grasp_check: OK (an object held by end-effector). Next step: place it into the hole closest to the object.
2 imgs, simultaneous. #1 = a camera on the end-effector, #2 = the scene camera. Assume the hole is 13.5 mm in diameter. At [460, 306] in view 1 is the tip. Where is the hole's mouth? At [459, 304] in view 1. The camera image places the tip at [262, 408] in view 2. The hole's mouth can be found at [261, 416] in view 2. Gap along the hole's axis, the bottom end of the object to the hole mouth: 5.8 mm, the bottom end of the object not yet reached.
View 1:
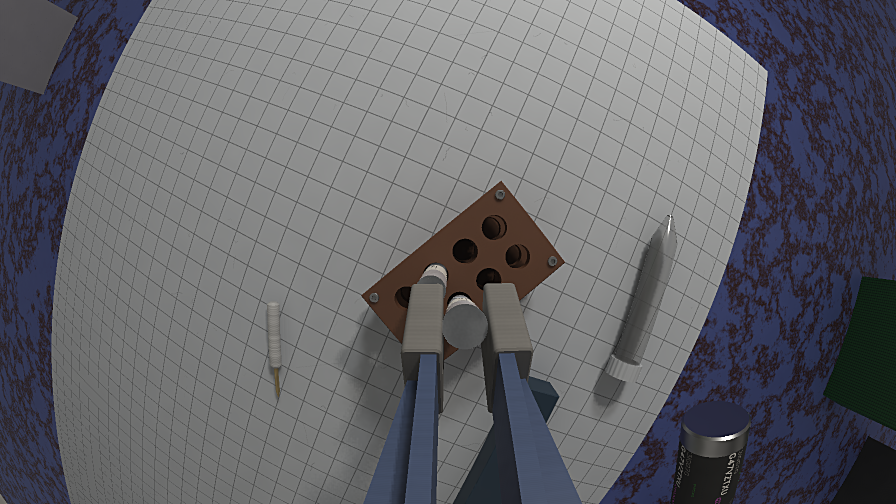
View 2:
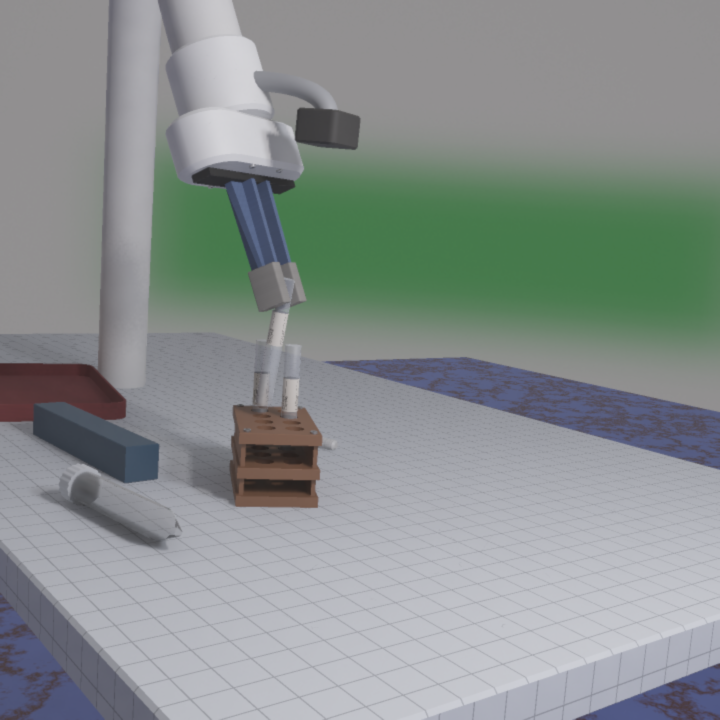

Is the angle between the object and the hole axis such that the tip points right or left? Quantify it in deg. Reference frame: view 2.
7° left
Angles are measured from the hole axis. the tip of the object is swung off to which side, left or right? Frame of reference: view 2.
left
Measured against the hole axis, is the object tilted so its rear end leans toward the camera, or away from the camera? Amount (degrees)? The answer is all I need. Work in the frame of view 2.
4° toward
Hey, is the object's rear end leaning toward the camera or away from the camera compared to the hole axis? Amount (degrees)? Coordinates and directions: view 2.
4° toward
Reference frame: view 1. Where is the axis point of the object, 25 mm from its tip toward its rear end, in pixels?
[460, 309]
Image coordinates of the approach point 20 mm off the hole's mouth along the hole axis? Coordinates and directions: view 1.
[460, 311]
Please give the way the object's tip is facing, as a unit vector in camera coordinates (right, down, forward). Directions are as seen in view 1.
[0.02, 0.09, 1.00]
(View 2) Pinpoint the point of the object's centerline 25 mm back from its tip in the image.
[268, 375]
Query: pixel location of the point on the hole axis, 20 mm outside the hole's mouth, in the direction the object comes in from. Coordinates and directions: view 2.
[263, 389]
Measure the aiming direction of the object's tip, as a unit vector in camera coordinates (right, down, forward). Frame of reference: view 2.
[-0.20, 0.96, 0.18]
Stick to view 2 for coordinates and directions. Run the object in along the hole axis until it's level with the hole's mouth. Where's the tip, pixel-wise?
[261, 416]
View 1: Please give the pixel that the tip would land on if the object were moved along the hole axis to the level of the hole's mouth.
[459, 304]
